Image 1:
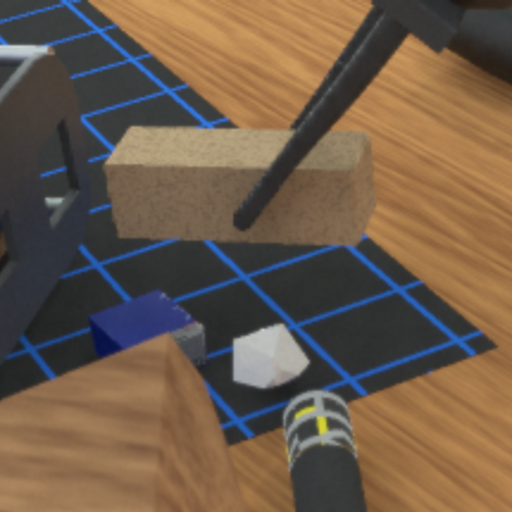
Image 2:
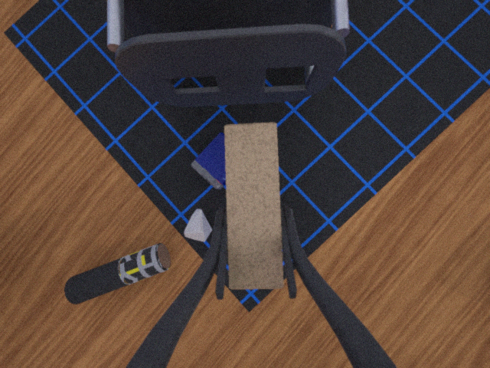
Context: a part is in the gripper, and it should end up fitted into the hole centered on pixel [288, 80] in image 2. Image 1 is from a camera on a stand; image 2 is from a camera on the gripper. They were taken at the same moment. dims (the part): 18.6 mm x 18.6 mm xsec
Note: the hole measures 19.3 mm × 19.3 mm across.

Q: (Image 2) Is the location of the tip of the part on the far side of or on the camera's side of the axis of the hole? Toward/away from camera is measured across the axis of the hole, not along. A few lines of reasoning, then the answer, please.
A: Image 2: tip at (250, 130), hole at (288, 80)
Image 1: tip at (121, 181), hole at (58, 172)
Let g be the gap along the axis, d the offset away from image 2's camera, and s the offset to the right in image 2
s ≈ -16.0 mm
In image 2 it looks 16.1 mm out along the axis: 0.89 g + 0.45 d + 0.04 s = 16.1
In image 1 it looks 1.6 mm across the axis (down is positive): 0.84 d - 0.54 s = 1.6
Solving: g = 23.0 mm, d = -8.4 mm
Answer: camera's side
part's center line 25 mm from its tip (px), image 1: (225, 184)
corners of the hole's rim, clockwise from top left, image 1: (64, 118), (79, 189), (52, 227), (36, 154)
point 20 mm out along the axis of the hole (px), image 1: (136, 175)
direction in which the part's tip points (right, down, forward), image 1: [-0.97, -0.07, 0.22]
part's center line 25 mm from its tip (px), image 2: (253, 193)
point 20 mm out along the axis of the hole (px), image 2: (290, 126)
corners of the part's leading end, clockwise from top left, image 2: (226, 124), (274, 122), (270, 135), (231, 136)
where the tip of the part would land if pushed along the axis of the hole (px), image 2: (248, 73)
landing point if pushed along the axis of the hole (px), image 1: (28, 179)

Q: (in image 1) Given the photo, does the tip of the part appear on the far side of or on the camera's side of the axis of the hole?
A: camera's side

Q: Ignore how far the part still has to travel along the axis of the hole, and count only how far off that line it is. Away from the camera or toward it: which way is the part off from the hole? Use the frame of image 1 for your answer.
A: toward
